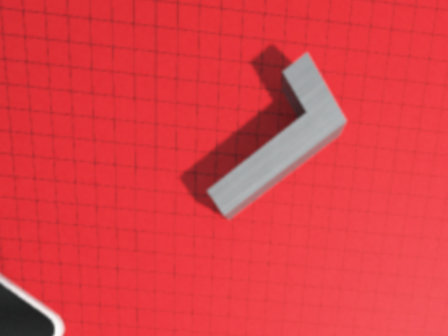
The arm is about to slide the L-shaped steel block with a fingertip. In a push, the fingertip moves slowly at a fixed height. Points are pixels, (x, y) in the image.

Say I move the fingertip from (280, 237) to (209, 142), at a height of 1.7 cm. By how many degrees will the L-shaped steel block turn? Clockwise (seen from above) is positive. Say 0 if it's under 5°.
41
